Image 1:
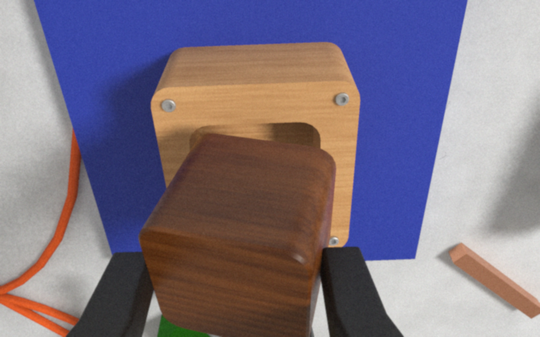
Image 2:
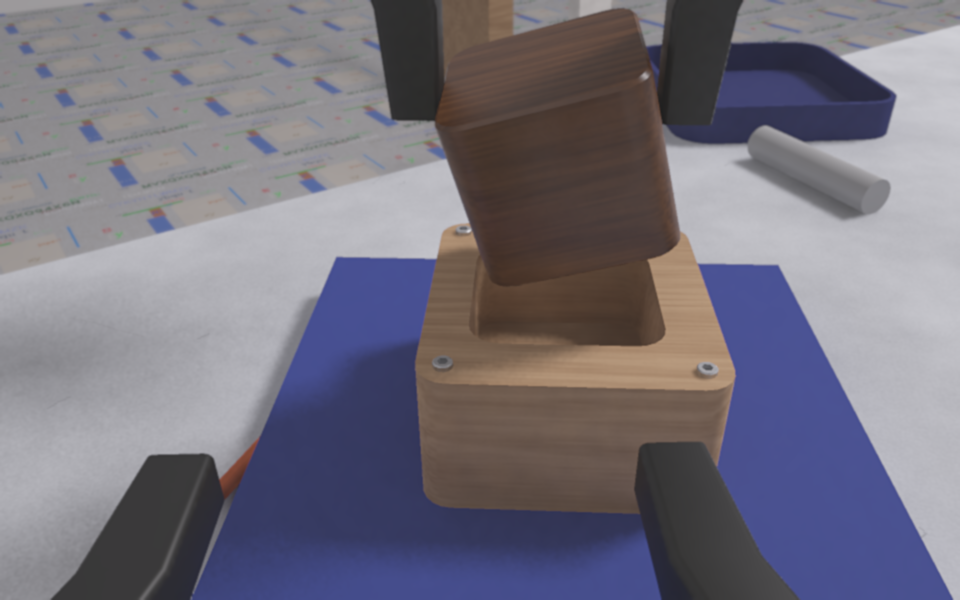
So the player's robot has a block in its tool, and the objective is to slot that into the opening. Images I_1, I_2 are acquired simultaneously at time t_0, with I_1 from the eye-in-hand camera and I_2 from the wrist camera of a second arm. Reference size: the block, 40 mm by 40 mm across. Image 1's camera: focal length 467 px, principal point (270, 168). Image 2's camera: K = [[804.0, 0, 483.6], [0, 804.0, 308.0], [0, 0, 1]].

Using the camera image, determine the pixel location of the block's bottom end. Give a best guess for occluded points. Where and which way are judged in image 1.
(265, 193)
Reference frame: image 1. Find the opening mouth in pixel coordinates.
(257, 178)
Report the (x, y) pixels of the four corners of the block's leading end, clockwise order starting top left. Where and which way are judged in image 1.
(195, 131), (335, 149), (327, 247), (210, 226)
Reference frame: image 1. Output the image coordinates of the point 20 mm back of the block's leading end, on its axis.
(246, 243)
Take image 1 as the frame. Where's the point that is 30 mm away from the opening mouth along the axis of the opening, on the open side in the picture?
(256, 242)
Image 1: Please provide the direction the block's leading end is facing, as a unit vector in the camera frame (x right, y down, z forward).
[0.25, -0.63, 0.74]
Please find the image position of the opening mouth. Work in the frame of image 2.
(564, 292)
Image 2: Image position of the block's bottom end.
(579, 220)
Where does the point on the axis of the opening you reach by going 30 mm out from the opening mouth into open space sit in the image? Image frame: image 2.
(571, 165)
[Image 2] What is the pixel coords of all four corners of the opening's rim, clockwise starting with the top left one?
(478, 246), (646, 249), (670, 347), (466, 342)
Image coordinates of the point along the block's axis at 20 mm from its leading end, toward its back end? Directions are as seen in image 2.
(558, 139)
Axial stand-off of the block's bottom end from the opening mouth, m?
0.0150 m
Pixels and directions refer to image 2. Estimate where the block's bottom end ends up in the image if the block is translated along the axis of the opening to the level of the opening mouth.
(576, 280)
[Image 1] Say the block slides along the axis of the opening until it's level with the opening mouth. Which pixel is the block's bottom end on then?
(265, 164)
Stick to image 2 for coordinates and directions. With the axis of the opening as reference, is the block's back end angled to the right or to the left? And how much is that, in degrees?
Left, 15 deg
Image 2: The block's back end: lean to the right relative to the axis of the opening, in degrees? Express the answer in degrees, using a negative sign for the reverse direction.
-15
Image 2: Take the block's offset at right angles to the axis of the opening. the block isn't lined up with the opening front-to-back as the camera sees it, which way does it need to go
forward, toward the camera
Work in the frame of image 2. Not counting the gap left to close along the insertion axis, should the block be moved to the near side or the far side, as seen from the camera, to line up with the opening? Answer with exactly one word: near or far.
near
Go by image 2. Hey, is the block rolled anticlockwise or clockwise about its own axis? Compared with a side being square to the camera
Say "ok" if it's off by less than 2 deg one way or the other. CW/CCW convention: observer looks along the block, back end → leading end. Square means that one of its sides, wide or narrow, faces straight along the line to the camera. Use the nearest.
Clockwise
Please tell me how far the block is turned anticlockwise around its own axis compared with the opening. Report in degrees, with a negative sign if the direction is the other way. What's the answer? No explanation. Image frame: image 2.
-1
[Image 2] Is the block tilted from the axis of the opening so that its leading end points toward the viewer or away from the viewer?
Away
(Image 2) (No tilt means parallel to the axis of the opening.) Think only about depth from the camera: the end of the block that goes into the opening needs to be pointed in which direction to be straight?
Toward the camera
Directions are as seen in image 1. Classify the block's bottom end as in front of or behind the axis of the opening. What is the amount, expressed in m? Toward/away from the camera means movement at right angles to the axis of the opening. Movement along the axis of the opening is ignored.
In front, 0.0054 m
